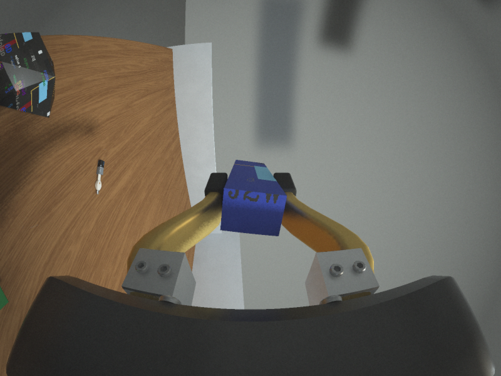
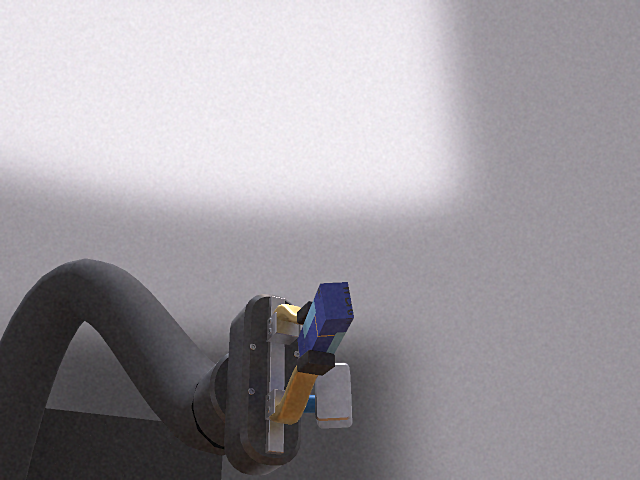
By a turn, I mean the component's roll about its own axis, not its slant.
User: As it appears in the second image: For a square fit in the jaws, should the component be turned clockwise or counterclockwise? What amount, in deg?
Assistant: 8 deg clockwise

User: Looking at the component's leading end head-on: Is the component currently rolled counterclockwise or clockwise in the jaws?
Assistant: counterclockwise

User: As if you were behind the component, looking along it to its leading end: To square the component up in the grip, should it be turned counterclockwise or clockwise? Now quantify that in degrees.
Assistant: 8 deg counterclockwise

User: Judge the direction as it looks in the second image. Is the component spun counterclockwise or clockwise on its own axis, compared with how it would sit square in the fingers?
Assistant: counterclockwise

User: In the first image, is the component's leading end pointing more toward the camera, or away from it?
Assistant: away
